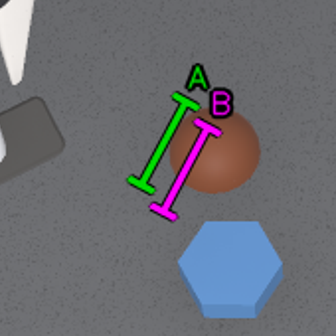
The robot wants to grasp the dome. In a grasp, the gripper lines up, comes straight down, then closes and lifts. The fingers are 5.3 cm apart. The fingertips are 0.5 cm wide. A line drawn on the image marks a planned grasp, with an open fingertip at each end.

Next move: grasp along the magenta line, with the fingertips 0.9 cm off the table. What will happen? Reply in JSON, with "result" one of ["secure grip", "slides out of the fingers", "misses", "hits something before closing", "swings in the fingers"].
{"result": "hits something before closing"}
